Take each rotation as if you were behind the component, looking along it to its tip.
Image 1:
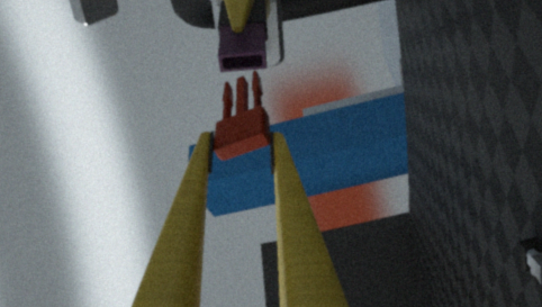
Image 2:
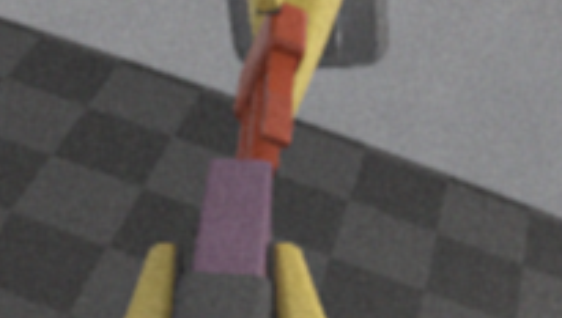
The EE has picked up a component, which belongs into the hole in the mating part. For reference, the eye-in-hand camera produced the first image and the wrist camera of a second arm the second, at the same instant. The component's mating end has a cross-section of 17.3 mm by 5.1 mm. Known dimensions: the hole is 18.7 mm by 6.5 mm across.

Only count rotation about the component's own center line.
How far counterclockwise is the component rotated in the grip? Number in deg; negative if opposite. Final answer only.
26.6
